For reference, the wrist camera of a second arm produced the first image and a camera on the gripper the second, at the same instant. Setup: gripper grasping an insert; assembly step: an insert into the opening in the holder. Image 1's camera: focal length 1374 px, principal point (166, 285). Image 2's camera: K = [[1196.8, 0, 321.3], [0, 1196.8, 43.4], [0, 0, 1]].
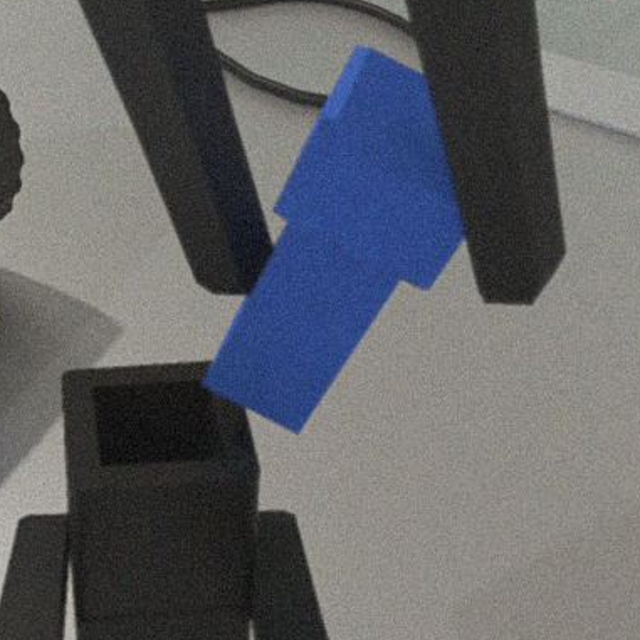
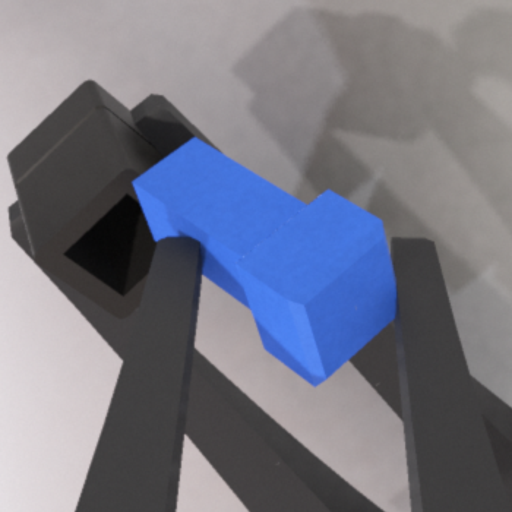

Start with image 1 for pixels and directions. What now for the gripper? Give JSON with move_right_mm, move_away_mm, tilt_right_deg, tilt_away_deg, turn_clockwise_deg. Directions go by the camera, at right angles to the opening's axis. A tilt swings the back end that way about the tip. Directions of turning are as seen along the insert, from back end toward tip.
{"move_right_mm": -9.2, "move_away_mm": -4.1, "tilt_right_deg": -19, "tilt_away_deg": 10, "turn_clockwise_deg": -25}
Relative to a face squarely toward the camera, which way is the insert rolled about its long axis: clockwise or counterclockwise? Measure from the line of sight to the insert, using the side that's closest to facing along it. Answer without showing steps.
counterclockwise
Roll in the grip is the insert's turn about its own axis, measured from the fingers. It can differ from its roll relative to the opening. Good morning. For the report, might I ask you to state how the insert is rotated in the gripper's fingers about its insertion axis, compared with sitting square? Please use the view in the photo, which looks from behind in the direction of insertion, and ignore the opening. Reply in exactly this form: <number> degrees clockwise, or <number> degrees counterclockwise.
17 degrees counterclockwise
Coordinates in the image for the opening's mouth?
(156, 421)
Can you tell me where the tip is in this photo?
(263, 376)
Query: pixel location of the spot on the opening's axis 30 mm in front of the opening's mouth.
(157, 113)
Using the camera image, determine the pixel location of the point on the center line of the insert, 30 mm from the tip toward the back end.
(416, 124)
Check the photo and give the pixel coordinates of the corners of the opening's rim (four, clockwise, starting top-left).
(91, 386), (208, 379), (225, 458), (100, 467)
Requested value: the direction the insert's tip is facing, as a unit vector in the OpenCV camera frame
[-0.32, 0.66, 0.68]
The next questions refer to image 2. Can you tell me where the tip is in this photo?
(173, 187)
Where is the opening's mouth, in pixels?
(125, 246)
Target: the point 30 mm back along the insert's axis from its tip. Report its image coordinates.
(349, 305)
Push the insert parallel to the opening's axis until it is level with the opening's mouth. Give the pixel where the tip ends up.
(169, 179)
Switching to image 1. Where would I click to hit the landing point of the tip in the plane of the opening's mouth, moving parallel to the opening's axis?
(262, 394)
